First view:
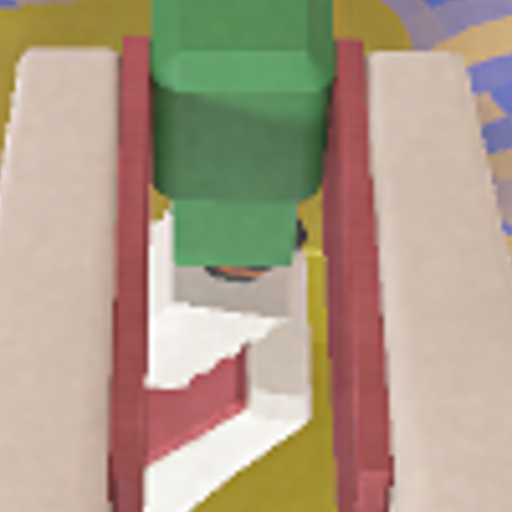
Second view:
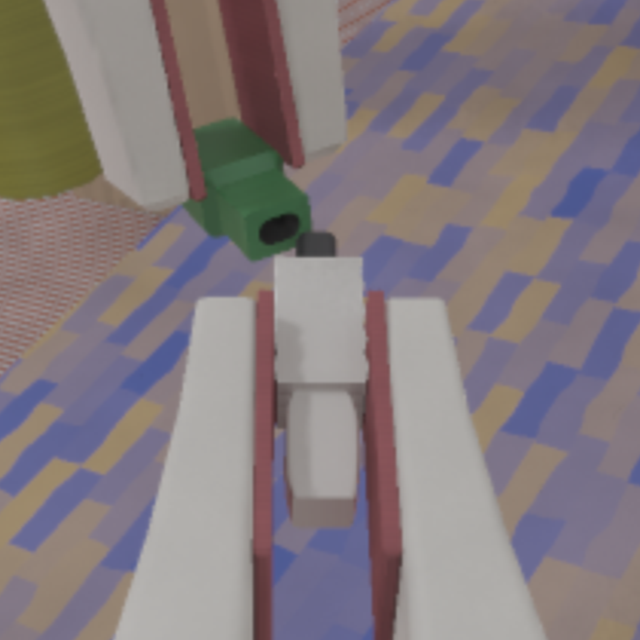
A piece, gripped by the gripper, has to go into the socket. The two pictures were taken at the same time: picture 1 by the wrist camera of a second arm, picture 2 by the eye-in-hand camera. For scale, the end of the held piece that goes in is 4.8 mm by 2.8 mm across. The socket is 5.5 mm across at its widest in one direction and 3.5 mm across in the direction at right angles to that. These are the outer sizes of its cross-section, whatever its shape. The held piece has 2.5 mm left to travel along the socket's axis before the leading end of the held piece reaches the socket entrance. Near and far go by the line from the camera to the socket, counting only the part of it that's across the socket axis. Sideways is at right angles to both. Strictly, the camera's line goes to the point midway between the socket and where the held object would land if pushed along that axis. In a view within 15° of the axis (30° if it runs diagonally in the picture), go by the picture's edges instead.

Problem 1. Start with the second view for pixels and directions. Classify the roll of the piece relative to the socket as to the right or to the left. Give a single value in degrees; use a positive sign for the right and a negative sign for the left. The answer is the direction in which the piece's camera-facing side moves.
4.7
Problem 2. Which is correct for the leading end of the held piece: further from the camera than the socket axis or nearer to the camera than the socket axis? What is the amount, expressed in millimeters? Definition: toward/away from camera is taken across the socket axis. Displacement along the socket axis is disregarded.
3.2 mm further
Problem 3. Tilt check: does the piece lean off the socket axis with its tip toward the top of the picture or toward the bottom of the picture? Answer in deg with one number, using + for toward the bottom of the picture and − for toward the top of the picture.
-27.6
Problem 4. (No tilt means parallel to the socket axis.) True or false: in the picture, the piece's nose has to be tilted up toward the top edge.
False
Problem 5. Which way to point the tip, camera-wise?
Toward the camera.
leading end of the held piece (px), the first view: [279, 229]
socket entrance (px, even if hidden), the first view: [232, 227]
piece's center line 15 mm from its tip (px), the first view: [184, 295]
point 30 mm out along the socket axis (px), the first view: [221, 431]
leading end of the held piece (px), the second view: [316, 240]
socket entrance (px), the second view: [279, 228]
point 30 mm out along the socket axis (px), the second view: [406, 350]
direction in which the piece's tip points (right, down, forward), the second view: [0.02, -0.72, 0.70]
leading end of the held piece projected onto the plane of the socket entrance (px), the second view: [306, 231]
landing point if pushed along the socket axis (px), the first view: [280, 209]
